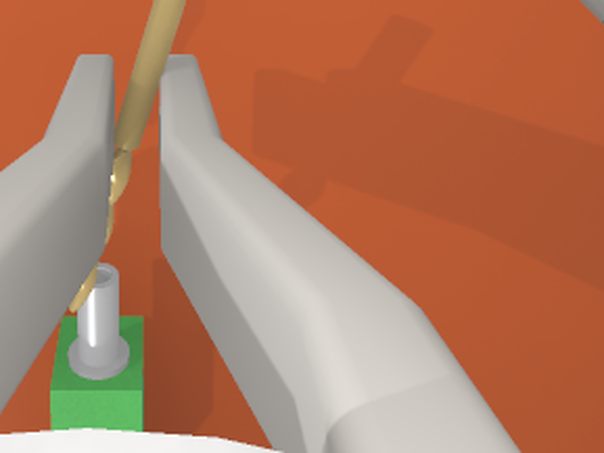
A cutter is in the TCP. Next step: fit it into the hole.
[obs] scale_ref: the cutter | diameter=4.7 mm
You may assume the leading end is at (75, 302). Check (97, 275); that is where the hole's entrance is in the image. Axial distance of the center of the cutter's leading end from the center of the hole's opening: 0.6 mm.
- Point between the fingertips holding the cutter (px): (137, 105)
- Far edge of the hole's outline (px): (97, 267)
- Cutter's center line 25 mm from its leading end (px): (109, 195)
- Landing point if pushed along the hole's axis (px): (75, 305)
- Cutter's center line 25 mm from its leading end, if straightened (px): (72, 177)
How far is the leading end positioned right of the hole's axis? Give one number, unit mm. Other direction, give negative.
-4.2
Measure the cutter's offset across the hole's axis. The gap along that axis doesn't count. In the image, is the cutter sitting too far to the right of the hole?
No
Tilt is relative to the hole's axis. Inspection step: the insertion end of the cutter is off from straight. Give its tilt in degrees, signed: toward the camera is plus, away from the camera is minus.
-10.3°
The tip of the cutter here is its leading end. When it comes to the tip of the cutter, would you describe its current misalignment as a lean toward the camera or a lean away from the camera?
Away
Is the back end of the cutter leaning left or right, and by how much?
Right, 14.5°
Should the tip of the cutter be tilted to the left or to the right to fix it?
The tip should be tilted to the right.
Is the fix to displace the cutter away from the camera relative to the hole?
Yes
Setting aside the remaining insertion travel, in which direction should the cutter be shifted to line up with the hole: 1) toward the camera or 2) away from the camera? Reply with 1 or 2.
2
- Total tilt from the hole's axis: 17.7°
